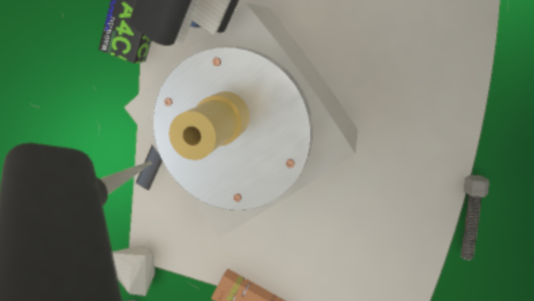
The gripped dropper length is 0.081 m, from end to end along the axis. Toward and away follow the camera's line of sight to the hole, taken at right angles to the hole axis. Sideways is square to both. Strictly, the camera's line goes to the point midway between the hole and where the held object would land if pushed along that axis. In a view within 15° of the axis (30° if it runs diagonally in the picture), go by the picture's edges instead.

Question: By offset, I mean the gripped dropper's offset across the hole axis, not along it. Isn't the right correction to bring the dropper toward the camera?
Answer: Yes
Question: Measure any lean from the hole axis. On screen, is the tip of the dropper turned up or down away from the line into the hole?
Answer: down
